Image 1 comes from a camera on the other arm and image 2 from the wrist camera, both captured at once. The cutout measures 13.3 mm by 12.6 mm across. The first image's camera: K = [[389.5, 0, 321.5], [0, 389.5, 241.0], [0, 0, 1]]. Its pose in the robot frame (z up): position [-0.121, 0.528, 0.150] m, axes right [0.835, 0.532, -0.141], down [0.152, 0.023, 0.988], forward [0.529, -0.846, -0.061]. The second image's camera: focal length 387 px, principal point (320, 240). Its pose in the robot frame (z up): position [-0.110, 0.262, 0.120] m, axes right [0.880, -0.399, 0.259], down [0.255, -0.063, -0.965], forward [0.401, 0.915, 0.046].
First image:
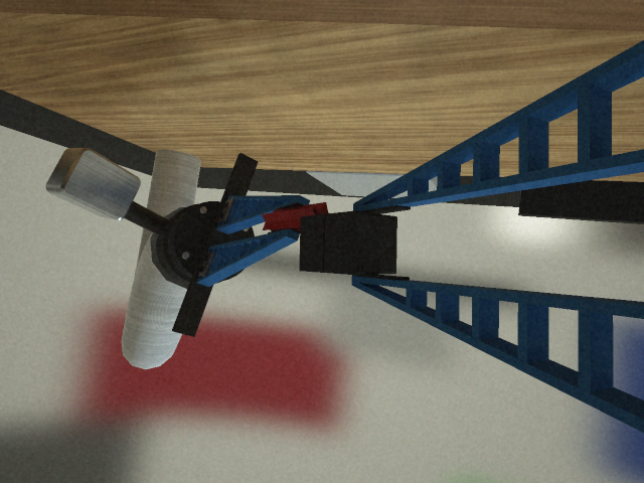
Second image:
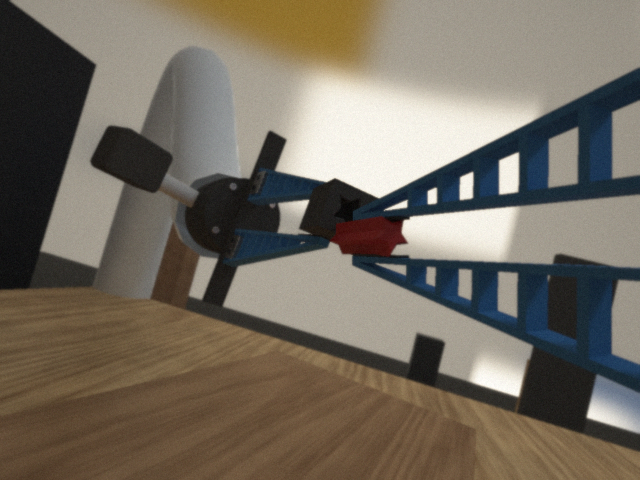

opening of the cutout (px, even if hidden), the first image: (321, 244)
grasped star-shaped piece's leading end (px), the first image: (324, 217)
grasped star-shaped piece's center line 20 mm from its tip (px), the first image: (294, 220)
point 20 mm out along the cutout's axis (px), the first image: (292, 245)
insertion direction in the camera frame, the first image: [0.63, -0.02, -0.78]
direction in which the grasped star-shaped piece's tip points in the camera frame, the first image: [0.63, -0.02, -0.78]
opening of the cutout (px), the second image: (349, 211)
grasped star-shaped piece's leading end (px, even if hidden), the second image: (342, 238)
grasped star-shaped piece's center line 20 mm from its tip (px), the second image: (364, 236)
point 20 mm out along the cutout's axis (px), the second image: (372, 206)
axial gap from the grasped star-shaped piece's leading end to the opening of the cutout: 0.2 mm
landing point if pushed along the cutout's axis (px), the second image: (342, 238)
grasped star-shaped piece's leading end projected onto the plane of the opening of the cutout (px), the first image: (324, 217)
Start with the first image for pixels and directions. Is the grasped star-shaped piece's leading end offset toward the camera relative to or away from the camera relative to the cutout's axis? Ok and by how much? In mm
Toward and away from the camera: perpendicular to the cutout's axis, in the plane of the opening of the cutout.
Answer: 2.1 mm away
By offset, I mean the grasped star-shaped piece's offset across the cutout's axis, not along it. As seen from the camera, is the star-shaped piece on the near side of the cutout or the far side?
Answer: far
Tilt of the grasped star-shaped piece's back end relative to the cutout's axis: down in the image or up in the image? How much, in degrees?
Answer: 0 deg
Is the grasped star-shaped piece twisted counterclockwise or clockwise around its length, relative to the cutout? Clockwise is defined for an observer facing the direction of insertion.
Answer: clockwise
